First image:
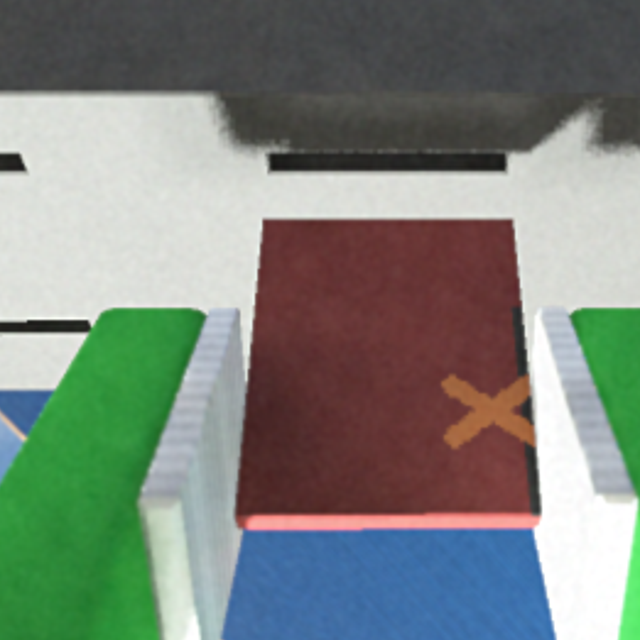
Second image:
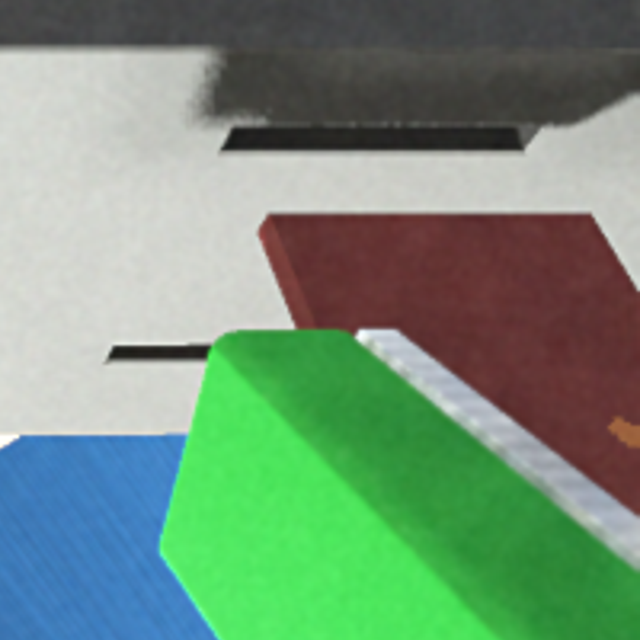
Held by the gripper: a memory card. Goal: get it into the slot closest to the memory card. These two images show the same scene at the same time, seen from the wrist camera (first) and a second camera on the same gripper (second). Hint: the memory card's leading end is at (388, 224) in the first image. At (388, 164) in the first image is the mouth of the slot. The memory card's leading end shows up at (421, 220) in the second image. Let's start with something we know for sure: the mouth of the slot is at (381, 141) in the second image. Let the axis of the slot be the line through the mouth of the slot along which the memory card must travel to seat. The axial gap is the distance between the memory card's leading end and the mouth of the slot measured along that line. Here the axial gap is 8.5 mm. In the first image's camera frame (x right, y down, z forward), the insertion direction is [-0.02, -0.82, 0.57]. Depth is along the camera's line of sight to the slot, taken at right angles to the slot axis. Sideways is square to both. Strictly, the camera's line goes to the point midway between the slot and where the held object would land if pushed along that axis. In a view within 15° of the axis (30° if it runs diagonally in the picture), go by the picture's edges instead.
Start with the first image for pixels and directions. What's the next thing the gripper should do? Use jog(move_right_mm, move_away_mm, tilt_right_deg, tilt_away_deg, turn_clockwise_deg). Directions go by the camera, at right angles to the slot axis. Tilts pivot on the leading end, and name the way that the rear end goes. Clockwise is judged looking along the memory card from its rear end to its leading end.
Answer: jog(0.1, 0.1, 0, 0, 0)
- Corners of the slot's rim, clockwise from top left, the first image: (267, 155), (509, 155), (506, 172), (270, 172)
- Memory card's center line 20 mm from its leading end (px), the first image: (388, 395)
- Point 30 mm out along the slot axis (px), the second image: (547, 465)
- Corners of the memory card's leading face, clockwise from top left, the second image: (267, 210), (589, 210), (571, 230), (255, 229)
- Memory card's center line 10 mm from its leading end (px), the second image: (474, 325)
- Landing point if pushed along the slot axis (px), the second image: (380, 140)
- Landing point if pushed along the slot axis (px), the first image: (388, 163)
